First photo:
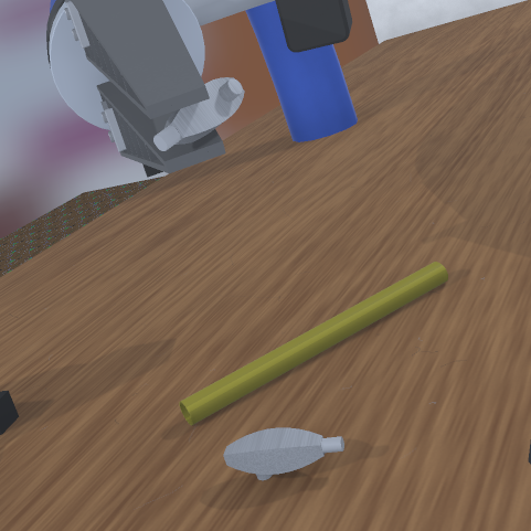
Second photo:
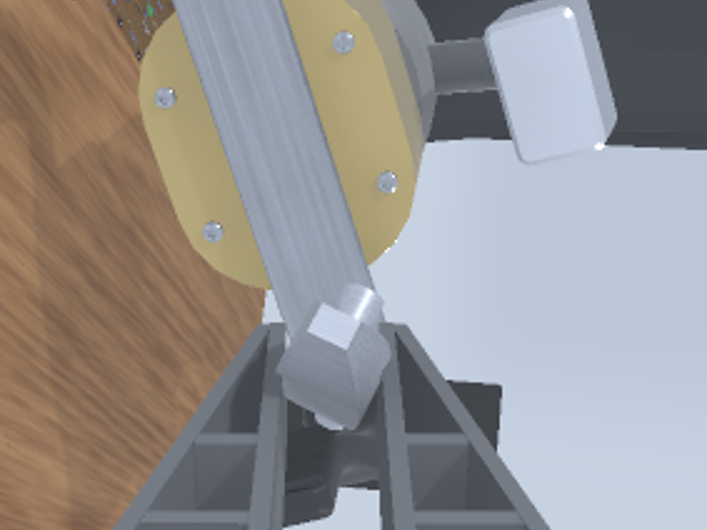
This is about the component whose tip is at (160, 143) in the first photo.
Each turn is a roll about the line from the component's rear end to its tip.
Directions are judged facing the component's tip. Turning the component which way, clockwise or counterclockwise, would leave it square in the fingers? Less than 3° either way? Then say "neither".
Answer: clockwise

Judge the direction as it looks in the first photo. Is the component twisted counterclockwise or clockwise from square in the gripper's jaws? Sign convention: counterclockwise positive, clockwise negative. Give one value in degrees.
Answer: 27

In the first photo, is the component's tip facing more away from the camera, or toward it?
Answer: toward
